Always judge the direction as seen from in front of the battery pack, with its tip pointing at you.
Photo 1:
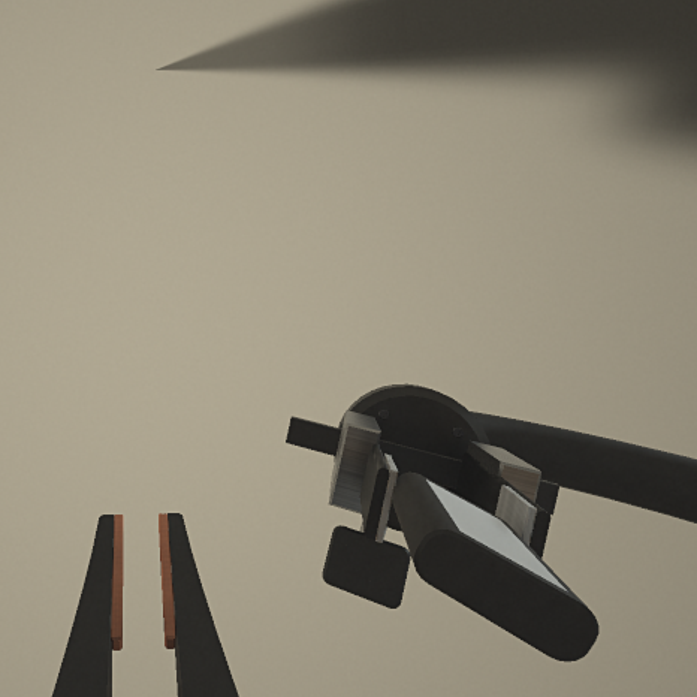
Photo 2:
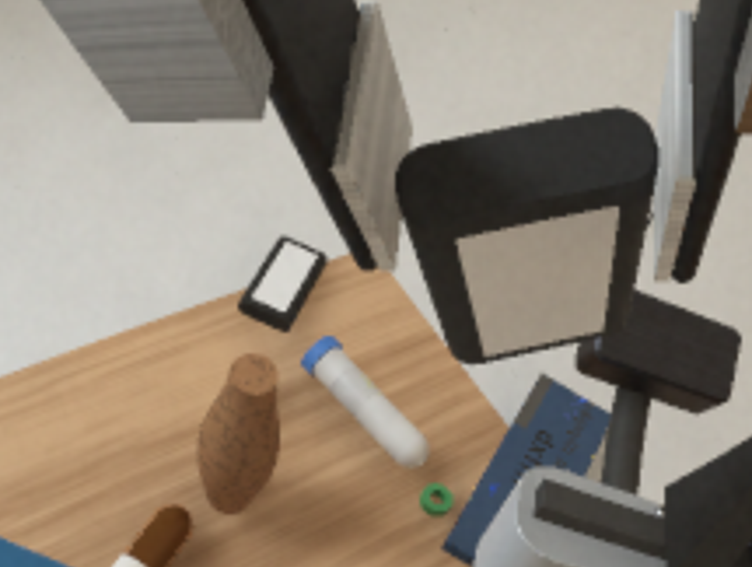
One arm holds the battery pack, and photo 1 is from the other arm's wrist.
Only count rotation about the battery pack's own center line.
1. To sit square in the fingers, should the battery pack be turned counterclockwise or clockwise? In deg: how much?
15 degrees counterclockwise
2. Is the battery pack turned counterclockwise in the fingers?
No
